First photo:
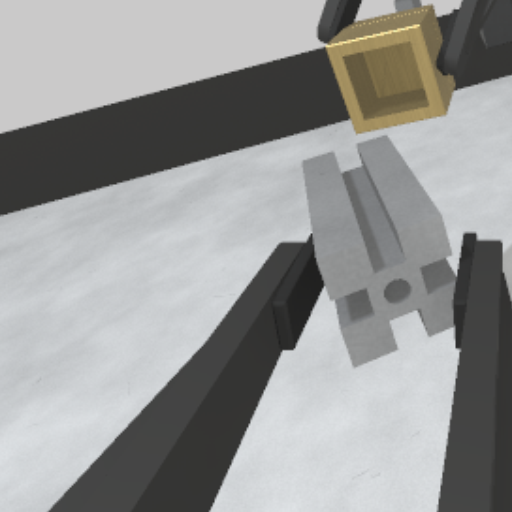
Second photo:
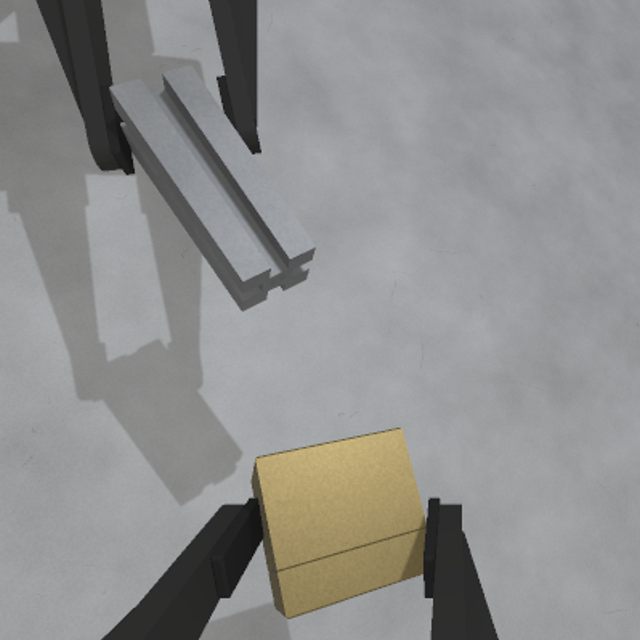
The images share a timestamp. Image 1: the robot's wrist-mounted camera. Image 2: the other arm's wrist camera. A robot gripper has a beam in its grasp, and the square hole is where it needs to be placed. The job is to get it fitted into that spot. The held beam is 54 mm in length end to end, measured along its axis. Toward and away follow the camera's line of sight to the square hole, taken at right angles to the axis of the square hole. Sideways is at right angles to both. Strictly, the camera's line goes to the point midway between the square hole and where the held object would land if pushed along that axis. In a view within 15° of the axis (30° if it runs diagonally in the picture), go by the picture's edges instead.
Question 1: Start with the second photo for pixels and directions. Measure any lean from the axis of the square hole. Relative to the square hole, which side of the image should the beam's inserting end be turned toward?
Left
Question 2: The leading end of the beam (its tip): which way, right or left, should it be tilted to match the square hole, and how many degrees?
Left, 21°
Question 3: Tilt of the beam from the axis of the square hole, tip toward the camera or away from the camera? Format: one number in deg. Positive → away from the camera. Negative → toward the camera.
8
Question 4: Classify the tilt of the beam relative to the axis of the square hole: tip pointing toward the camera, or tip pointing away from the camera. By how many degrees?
away, 8 degrees
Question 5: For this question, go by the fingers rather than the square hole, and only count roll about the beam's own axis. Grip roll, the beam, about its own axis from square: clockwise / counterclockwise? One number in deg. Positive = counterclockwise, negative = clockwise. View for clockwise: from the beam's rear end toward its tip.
12
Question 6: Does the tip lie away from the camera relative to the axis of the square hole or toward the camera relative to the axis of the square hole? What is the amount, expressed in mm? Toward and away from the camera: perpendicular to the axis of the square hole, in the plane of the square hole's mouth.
away, 9.8 mm
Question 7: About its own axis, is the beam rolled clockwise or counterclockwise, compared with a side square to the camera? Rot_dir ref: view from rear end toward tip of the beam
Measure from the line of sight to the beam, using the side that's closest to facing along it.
counterclockwise
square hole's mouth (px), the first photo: (386, 81)
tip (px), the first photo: (357, 186)
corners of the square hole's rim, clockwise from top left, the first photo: (342, 56), (410, 41), (429, 106), (364, 120)
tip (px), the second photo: (277, 280)
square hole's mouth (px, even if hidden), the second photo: (322, 454)
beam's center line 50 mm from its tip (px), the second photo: (166, 118)
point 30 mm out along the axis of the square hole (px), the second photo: (294, 331)
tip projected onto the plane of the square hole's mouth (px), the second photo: (317, 462)
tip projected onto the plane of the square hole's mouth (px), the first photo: (395, 111)
